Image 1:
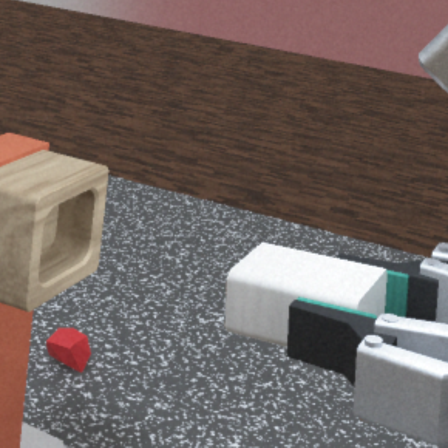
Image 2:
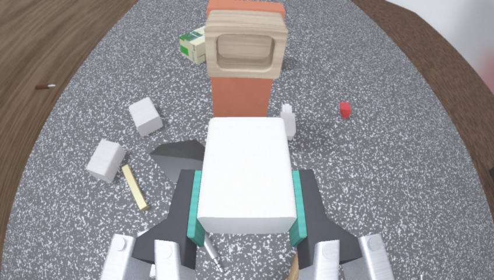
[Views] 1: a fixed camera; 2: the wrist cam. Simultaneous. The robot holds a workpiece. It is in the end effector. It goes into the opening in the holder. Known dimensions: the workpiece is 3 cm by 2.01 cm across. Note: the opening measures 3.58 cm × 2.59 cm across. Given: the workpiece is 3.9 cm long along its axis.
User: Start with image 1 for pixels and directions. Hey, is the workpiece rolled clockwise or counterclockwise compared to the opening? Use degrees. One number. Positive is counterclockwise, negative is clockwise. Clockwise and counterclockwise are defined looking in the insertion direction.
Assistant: 3

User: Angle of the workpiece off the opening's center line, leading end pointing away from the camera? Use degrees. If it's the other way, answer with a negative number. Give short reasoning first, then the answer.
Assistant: Leading end at (245, 285)
10 mm back along its center line: (275, 293)
If it were straight, that would be at (275, 295)
The difference has a component of 0.4 px toward the camera
At about 0.91 px/mm, that's 0.4 / 0.91 = 0.4 mm
Its tail end leans asin(0.4 / 10) = 2° that way, so its leading end points away from the camera
Answer: 2

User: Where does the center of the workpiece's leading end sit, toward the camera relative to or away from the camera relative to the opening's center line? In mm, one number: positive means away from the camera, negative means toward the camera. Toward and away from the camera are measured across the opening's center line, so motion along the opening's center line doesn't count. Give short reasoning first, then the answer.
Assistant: Image 1: leading end at (245, 285), opening at (69, 236)
Image 2: leading end at (247, 133), opening at (245, 54)
Let g be the gap along the axis, d the offset away from image 1's camera, and s the offset downward in image 1
s ≈ -0.7 mm
In image 1 it looks 56.0 mm out along the axis: 0.9 g + 0.43 d = 56.0
In image 2 it looks 0.0 mm across the axis (right is positive): 0.89 d - 0.46 s = 0.0
Solving: g = 62.4 mm, d = -0.4 mm
Answer: -0.4
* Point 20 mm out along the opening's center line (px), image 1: (123, 252)
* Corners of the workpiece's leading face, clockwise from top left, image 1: (226, 272), (264, 239), (262, 298), (224, 334)
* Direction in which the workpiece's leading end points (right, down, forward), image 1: [-0.86, -0.11, 0.50]
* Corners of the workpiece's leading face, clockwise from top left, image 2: (208, 116), (285, 116), (279, 147), (214, 147)
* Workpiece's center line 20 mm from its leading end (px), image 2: (247, 175)
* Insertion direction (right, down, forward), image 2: [-0.02, -0.82, 0.57]
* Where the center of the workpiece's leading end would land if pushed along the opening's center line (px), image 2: (245, 52)
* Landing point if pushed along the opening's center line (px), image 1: (70, 234)

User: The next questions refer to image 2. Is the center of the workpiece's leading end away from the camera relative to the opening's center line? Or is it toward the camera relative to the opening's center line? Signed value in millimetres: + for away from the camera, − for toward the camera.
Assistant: -0.8

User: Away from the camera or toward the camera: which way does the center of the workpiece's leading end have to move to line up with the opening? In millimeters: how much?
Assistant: Away, 0.8 mm
